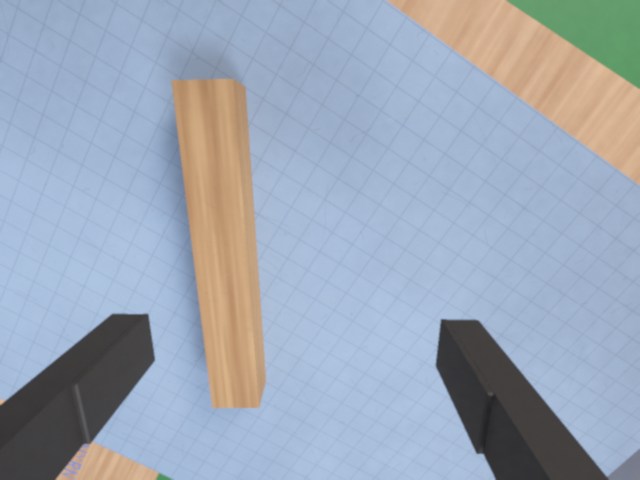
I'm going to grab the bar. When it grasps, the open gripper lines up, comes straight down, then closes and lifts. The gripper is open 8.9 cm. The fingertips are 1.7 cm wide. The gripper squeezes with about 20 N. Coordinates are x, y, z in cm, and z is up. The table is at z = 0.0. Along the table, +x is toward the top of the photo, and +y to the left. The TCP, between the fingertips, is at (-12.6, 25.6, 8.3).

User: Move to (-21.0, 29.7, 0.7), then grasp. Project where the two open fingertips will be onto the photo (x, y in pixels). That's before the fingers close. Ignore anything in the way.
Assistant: (165, 389) and (315, 392)

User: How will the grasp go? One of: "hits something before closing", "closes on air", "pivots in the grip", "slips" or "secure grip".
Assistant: secure grip

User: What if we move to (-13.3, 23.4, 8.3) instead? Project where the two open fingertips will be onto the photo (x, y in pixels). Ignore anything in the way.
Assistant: (221, 355) and (504, 360)

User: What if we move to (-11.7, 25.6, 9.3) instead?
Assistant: (131, 324) and (451, 329)

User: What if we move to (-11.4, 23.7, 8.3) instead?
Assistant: (208, 300) and (505, 305)

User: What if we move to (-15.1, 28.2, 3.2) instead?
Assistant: (156, 322) and (343, 325)

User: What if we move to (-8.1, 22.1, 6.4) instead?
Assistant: (266, 184) and (539, 187)

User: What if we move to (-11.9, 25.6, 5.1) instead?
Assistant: (189, 275) and (414, 278)

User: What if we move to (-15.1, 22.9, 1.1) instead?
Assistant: (273, 303) and (442, 306)
